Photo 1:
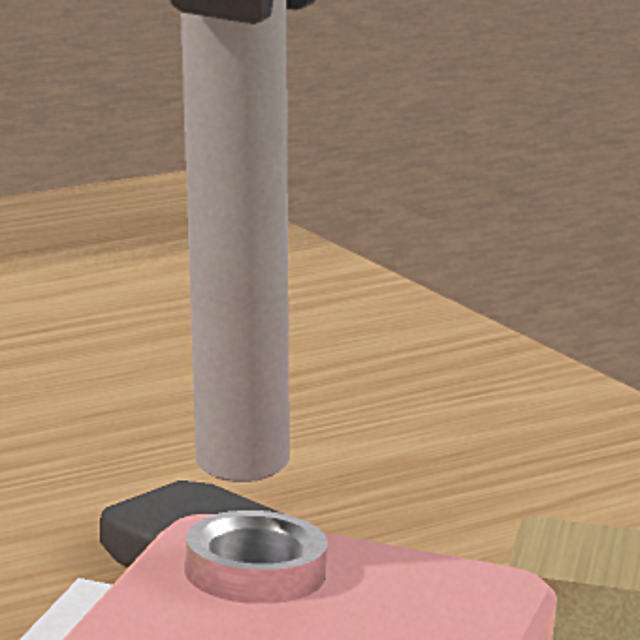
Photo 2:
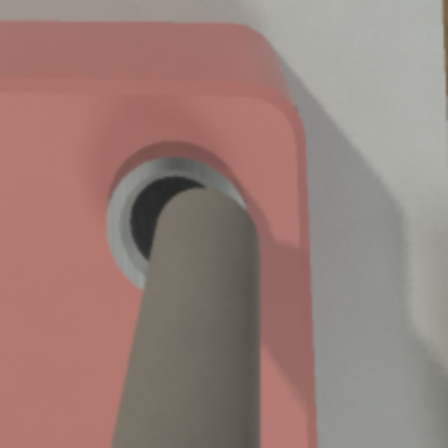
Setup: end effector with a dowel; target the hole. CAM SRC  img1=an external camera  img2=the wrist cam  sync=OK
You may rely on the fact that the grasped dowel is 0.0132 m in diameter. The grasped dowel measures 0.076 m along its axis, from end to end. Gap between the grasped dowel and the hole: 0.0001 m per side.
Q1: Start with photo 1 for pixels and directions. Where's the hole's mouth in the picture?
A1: (256, 539)

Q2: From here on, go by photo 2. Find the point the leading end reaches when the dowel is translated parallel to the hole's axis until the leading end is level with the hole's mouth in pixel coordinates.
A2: (203, 202)

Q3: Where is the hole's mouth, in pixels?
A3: (177, 229)

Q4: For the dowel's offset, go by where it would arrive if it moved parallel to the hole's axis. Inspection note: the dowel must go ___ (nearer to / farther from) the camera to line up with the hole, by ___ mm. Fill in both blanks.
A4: Farther from, 3.6 mm

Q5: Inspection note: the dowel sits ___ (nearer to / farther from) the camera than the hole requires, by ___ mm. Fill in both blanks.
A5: Nearer to, 3.6 mm

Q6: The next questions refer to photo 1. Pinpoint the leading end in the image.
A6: (242, 463)

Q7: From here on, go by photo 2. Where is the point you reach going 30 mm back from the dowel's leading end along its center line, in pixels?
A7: (193, 378)

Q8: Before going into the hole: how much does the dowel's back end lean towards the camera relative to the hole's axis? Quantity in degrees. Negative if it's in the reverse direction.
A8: +2

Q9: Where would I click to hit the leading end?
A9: (207, 237)

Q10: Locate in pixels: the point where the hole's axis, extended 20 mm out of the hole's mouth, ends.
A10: (182, 313)

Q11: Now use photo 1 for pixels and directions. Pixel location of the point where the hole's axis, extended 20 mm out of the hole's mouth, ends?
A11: (263, 406)

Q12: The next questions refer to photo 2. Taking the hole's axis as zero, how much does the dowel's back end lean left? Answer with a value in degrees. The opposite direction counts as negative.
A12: +6

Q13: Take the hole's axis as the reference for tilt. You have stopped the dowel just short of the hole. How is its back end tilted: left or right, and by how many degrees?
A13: Left, 6°

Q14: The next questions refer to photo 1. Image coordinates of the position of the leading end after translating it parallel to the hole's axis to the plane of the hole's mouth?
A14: (239, 525)

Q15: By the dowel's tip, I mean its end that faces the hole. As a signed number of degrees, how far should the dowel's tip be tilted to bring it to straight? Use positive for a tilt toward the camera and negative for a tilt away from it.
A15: +5°

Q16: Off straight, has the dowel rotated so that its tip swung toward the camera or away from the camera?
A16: Away from the camera
